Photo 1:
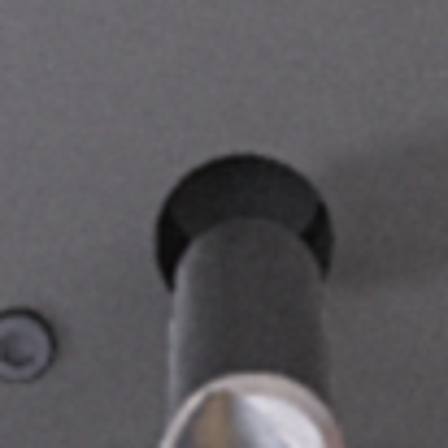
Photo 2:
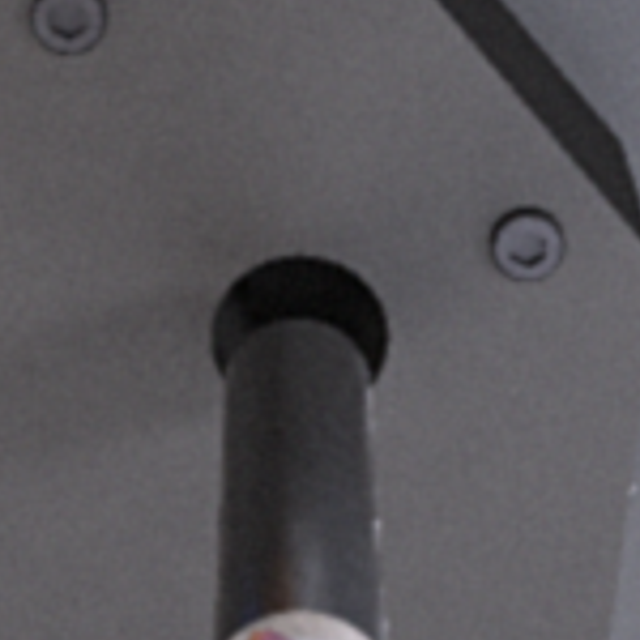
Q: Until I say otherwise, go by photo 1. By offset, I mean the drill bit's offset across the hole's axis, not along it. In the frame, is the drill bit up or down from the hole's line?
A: It's down from the line in the frame.
